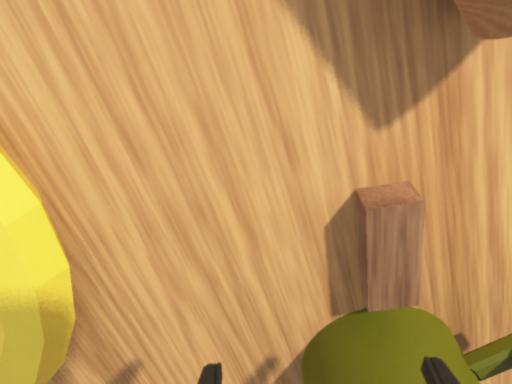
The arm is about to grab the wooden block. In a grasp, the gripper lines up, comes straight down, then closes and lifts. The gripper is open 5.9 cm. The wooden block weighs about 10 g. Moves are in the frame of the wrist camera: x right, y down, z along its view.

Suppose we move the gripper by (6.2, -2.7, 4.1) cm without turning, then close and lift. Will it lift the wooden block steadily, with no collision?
No

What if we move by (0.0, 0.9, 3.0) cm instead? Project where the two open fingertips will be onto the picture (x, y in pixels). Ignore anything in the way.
(228, 357) and (389, 353)

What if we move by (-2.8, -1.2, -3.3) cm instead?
(77, 378) and (354, 370)

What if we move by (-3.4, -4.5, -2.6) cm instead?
(65, 221) and (322, 216)

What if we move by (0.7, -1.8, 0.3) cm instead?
(247, 305) and (442, 300)

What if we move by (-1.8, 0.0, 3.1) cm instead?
(179, 332) and (338, 327)
